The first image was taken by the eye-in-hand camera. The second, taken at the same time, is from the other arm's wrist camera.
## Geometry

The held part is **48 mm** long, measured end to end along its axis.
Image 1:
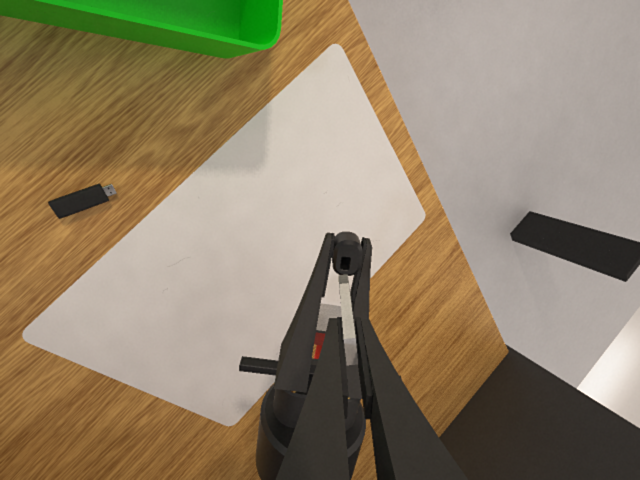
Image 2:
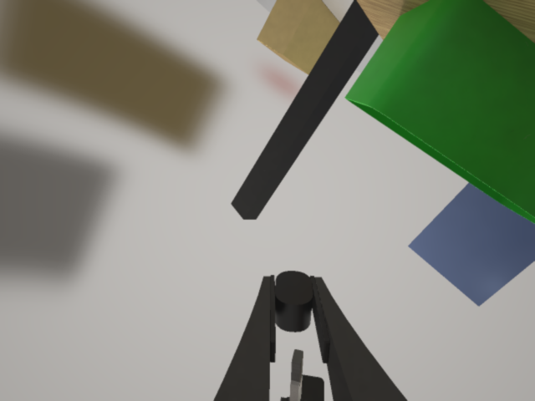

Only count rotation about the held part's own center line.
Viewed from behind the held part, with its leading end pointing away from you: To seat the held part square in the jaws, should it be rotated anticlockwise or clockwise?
Clockwise
